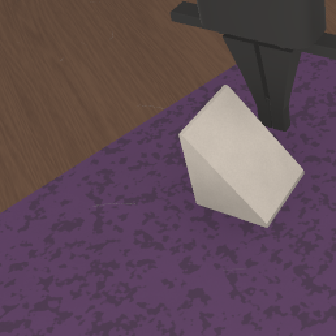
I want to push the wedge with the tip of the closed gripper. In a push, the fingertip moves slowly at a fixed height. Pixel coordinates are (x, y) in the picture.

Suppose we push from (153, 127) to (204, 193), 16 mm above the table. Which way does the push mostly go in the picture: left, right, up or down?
down

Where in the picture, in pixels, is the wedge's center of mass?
(237, 162)

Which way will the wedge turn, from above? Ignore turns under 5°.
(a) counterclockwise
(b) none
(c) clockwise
a
